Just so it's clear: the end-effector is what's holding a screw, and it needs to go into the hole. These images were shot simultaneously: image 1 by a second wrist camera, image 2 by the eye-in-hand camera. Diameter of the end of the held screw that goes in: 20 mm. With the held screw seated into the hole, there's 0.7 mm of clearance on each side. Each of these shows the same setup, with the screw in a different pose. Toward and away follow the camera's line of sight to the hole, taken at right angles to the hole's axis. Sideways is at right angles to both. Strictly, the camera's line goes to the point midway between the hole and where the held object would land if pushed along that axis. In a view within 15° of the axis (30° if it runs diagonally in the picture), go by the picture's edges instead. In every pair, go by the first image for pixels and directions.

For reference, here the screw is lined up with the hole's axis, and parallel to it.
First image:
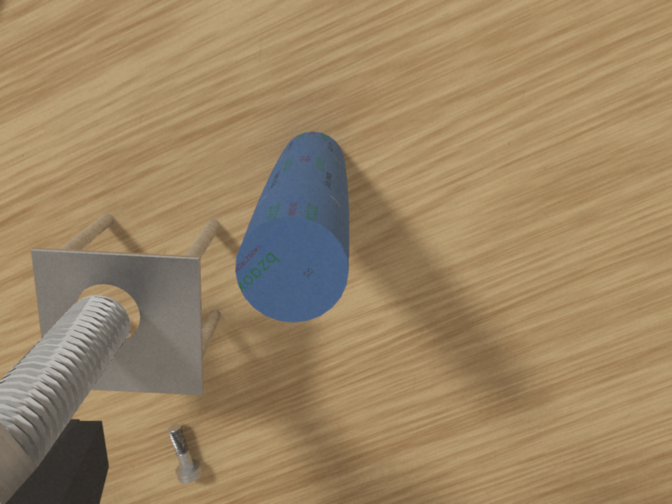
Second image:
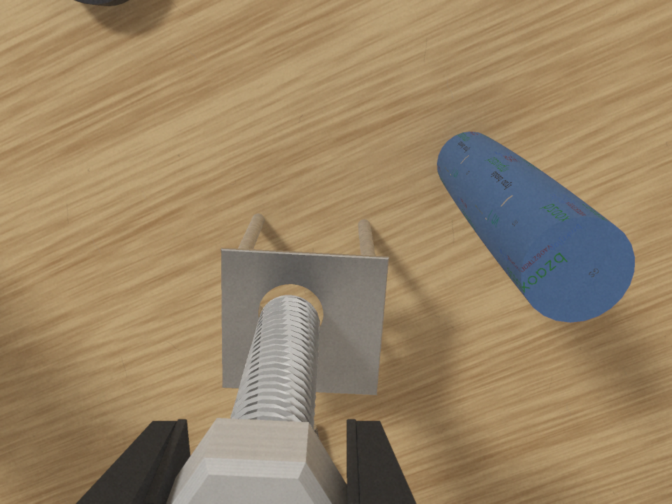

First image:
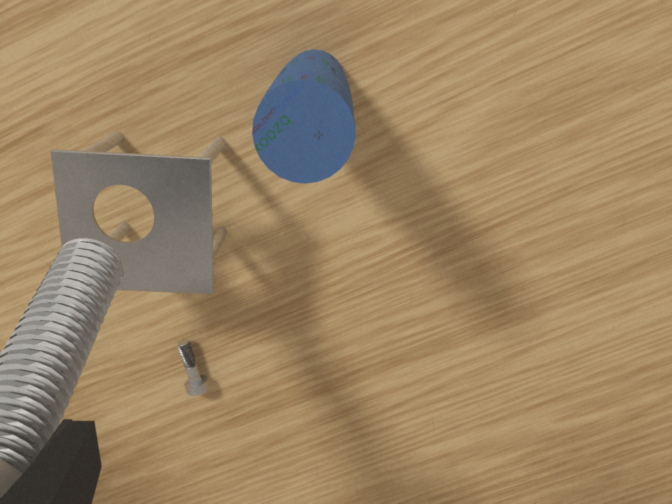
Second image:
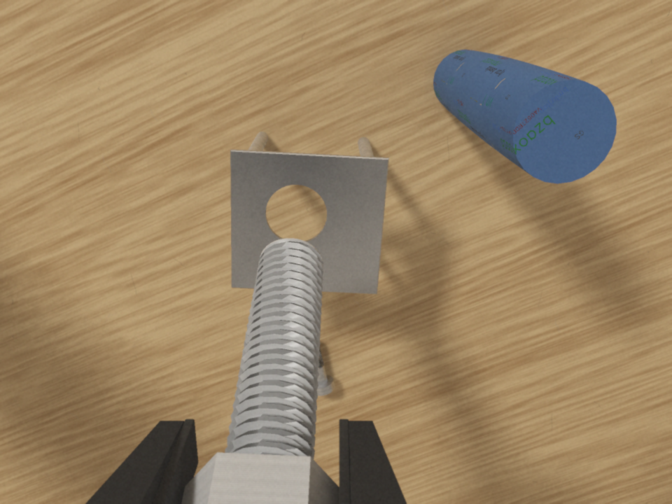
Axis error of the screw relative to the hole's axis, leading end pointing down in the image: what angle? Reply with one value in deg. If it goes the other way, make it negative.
-18
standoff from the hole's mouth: 31.9 mm
